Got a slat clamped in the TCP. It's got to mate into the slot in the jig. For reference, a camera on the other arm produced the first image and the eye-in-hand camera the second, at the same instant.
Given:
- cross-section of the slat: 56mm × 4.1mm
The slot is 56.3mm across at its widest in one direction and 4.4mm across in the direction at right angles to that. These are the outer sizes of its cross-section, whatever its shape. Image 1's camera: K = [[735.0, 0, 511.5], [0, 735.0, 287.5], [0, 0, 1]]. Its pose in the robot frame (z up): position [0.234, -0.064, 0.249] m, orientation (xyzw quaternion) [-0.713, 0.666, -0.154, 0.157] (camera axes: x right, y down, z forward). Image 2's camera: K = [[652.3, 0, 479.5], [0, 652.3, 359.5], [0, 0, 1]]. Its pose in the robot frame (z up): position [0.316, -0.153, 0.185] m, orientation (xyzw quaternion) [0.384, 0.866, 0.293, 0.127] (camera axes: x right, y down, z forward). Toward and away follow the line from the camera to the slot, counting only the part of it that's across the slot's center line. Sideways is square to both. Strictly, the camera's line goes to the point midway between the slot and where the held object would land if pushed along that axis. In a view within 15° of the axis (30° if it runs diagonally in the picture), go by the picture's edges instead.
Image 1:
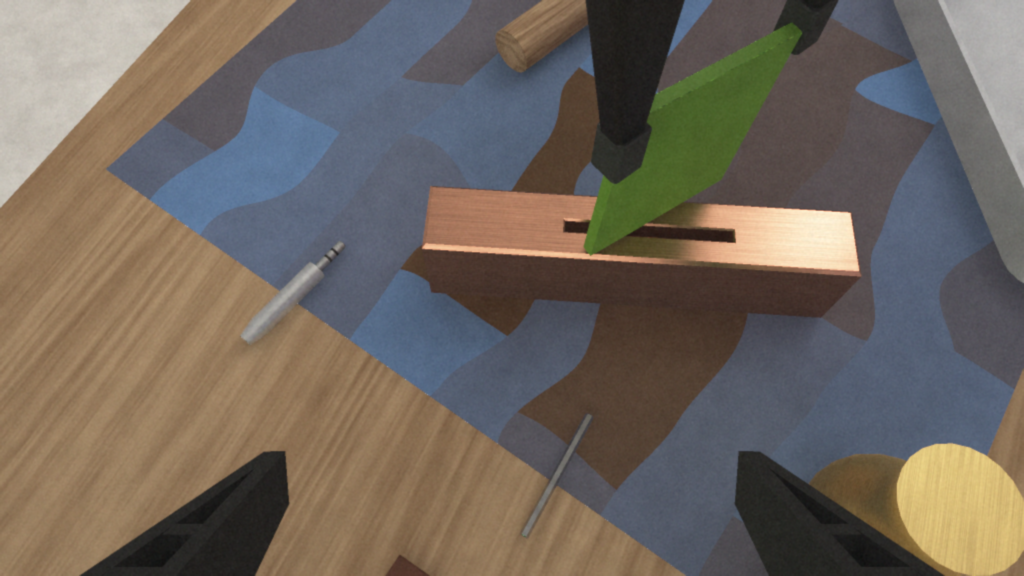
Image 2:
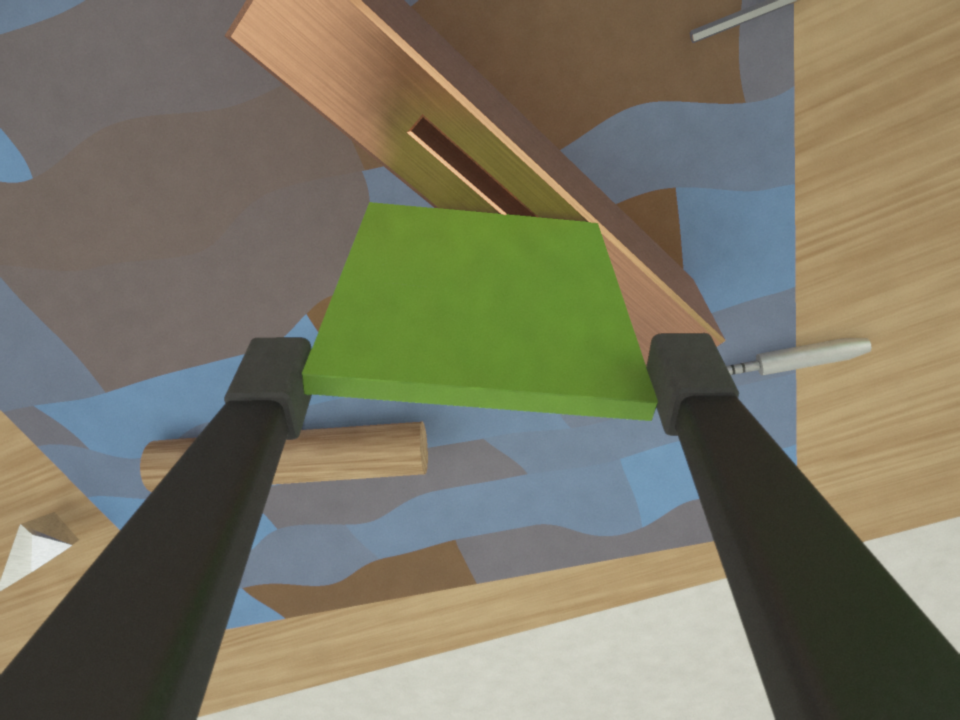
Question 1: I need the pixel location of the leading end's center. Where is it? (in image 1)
(653, 212)

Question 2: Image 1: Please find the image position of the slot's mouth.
(649, 230)

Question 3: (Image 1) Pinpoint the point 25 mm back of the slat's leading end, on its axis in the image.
(671, 171)

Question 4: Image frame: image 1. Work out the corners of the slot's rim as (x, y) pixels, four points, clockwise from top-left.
(565, 219), (733, 230), (734, 241), (564, 231)

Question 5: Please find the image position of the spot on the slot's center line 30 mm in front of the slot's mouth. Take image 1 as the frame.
(667, 180)

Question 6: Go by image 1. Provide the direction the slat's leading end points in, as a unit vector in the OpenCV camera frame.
[-0.04, 0.41, 0.91]

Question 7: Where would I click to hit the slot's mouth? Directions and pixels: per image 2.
(506, 203)

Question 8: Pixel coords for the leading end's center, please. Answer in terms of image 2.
(483, 219)

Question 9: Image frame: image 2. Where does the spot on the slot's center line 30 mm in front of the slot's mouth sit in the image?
(512, 263)

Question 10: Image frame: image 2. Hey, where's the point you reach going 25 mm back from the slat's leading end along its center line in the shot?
(483, 266)

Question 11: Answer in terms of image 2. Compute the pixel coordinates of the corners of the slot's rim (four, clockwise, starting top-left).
(422, 117), (591, 266), (578, 277), (410, 132)

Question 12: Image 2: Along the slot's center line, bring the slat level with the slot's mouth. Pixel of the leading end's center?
(483, 218)

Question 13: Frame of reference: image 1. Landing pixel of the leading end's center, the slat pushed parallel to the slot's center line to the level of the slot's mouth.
(653, 213)

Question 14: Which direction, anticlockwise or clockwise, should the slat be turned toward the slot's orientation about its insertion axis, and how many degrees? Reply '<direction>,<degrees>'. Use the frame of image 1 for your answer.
clockwise,37

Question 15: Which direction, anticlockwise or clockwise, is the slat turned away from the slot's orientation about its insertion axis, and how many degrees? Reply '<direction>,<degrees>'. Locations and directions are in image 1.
anticlockwise,37

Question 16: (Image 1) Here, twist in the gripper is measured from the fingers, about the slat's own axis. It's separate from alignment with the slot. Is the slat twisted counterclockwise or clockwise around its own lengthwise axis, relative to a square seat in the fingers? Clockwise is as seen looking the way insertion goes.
clockwise

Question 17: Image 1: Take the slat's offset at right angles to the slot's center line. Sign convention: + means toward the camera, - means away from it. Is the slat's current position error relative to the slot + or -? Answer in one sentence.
The error is -.

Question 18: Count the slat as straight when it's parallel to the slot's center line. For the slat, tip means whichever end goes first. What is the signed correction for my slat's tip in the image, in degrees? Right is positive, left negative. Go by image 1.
2°

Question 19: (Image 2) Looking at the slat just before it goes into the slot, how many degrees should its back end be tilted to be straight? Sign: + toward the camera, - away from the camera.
-2°

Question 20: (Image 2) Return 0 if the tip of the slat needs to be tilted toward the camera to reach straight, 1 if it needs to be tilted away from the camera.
0

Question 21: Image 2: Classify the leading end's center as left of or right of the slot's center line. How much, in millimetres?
6 mm left
